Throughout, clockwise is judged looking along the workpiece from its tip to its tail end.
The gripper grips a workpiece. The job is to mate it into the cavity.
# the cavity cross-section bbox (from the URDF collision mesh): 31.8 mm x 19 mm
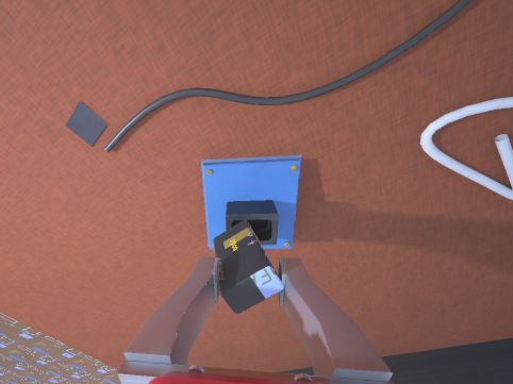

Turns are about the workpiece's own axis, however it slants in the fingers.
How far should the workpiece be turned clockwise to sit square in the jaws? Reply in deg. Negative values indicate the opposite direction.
-30
